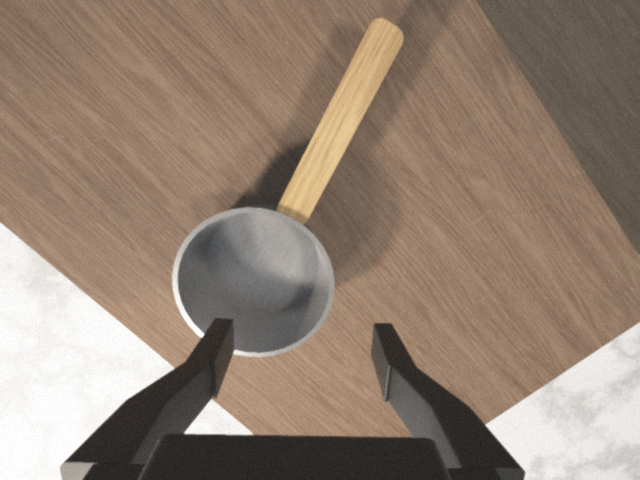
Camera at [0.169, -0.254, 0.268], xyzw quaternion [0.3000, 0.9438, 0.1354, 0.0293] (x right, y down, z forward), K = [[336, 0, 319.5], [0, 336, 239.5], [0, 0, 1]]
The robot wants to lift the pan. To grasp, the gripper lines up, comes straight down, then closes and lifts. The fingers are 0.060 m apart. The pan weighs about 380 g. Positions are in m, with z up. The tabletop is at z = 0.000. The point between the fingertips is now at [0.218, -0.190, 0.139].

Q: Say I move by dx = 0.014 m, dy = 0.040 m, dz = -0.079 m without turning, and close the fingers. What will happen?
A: The fingers miss it, and close on air.

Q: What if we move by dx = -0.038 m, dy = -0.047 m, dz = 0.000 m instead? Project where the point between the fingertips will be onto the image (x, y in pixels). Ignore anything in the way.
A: [311, 200]

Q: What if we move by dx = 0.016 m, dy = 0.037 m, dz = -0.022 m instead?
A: [321, 379]
